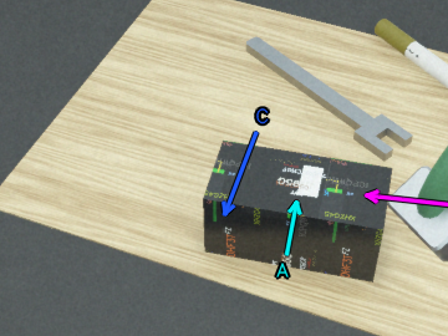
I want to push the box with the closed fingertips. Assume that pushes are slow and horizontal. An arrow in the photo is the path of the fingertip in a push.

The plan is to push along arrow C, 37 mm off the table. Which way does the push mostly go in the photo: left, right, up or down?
down

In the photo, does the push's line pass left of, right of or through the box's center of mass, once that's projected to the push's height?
Left of it

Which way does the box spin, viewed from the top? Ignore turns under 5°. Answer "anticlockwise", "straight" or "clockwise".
anticlockwise
